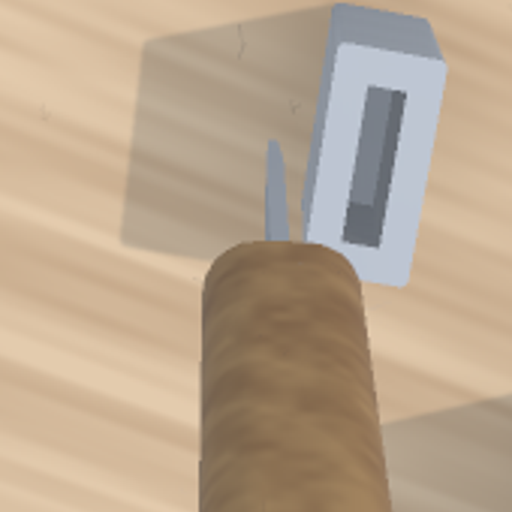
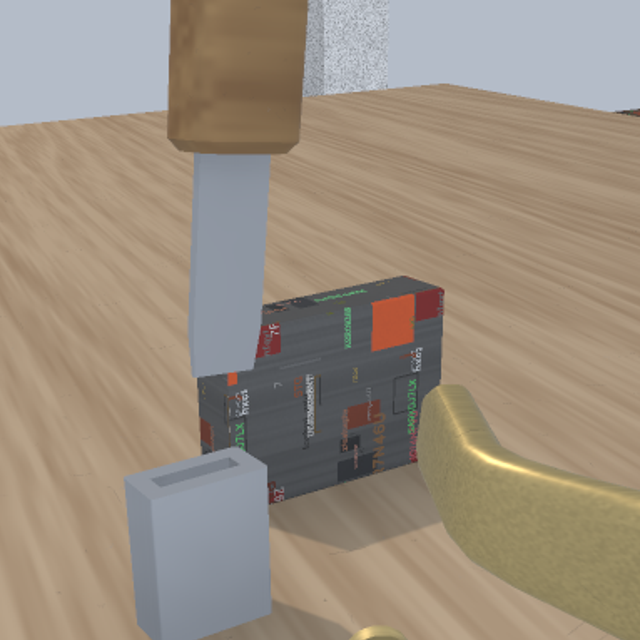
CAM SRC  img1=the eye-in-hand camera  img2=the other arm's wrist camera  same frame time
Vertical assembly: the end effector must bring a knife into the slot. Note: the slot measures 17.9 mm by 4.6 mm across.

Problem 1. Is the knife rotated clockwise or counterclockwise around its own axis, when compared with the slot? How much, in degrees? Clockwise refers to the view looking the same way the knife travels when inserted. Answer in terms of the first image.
Counterclockwise, 8°
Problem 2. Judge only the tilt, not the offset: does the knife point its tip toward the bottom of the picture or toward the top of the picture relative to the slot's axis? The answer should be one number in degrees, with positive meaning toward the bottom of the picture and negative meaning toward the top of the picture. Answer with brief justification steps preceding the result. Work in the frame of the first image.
Tip at [272, 202]
50 mm back along its center line: [283, 407]
If it were straight, that would be at [267, 330]
The difference has a component of 78.9 px toward the bottom of the picture
At about 11.41 px/mm, that's 78.9 / 11.41 = 6.9 mm
Its back end leans asin(6.9 / 50) = 8° that way, so its tip points toward the top of the picture
Final answer: -8
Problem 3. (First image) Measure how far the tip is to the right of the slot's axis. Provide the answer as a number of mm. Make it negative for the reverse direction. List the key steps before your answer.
Tip at [272, 202], slot at [373, 168]
Gap along the axis ≈ 23.9 mm
Pushed straight in, it lands at [273, 157]
Its miss has a component of 99.9 px left
Scale that way ≈ 8.62 px/mm
Offset = 99.9 / 8.62 = 11.6 mm
Final answer: -11.6
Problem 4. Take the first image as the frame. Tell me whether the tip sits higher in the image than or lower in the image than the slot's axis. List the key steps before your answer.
Tip at [272, 202], slot at [373, 168]
Gap along the axis ≈ 23.9 mm
Pushed straight in, it lands at [273, 157]
Its miss has a component of 11.4 px toward the top of the picture
Scale that way ≈ 8.87 px/mm
Offset = 11.4 / 8.87 = 1.3 mm
Final answer: Higher
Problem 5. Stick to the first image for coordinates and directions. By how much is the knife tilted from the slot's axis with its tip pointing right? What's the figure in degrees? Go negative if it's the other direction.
-1
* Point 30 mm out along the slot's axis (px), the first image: [383, 227]
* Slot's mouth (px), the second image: [195, 471]
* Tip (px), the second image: [223, 373]
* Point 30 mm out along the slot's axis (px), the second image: [186, 325]
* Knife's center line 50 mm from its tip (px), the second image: [236, 78]
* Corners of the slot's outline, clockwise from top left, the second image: [149, 479], [229, 457], [240, 464], [160, 487]
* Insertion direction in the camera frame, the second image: [0.06, 0.90, 0.42]
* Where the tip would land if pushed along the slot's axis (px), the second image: [228, 492]
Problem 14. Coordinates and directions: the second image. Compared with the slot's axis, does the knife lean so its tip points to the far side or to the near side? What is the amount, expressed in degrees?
Near side, 6°
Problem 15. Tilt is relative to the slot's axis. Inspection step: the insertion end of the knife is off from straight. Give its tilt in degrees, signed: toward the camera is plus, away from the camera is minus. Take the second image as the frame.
6°
